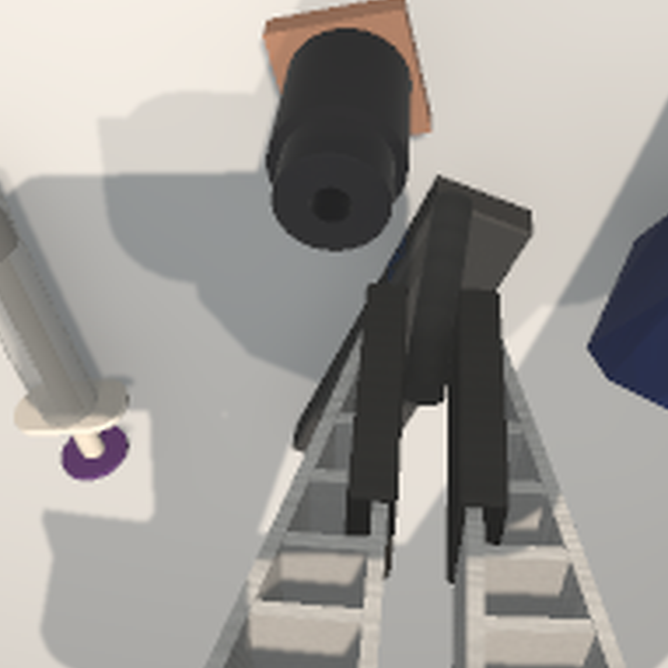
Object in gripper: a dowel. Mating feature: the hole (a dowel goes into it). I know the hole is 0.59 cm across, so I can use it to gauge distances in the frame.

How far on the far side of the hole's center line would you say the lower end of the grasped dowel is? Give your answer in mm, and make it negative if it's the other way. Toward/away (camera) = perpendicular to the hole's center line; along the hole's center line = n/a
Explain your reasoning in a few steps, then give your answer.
Leading end at [453, 204], hole at [331, 205]
Gap along the axis ≈ 2.9 mm
Pushed straight in, it lands at [452, 191]
Its miss has a component of 21.8 px toward the camera
Scale that way ≈ 5.92 px/mm
Offset = 21.8 / 5.92 = 3.7 mm
Answer: -3.7
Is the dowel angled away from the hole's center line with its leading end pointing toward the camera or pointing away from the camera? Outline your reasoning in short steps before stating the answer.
Leading end at [453, 204]
20 mm back along its center line: [433, 329]
If it were straight, that would be at [454, 302]
The difference has a component of 32.1 px away from the camera
At about 6.17 px/mm, that's 32.1 / 6.17 = 5.2 mm
Its tail end leans asin(5.2 / 20) = 15° that way, so its leading end points toward the camera
Answer: Toward
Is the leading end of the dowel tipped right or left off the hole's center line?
Right
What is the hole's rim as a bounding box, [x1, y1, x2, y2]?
[310, 187, 352, 222]
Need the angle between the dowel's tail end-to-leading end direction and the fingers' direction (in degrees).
16°
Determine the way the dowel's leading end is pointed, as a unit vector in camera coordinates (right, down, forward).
[0.20, -0.76, 0.61]
